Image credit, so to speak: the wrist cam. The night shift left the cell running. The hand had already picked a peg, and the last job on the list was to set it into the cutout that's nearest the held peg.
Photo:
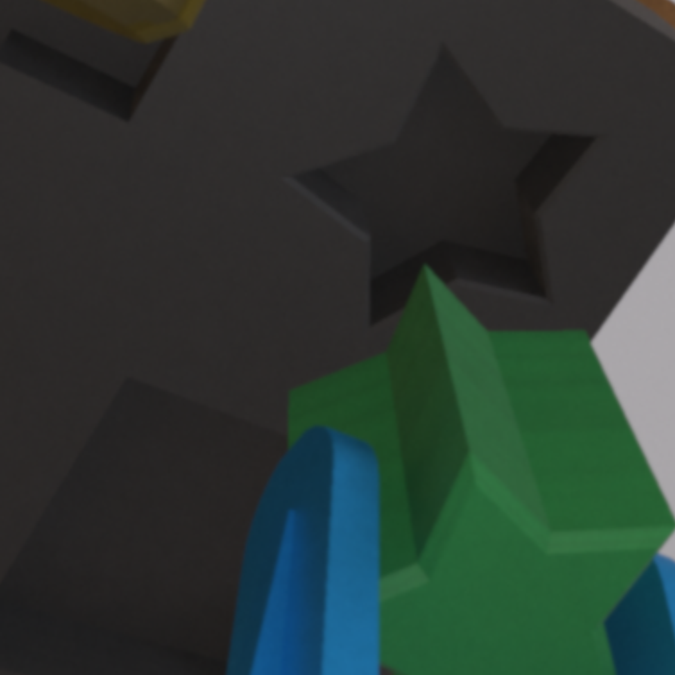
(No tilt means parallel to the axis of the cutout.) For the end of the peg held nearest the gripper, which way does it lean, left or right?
left

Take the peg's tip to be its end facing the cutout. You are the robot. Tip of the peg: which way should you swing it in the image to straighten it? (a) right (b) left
b

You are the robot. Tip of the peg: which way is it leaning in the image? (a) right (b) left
a

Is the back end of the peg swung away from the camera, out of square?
No

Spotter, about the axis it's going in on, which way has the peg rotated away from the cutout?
Counterclockwise

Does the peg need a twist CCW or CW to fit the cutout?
It needs a 4° twist CW.

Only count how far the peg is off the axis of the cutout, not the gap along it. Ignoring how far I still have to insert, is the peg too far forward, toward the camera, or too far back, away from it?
It's too far back.

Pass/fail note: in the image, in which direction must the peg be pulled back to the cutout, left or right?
Right
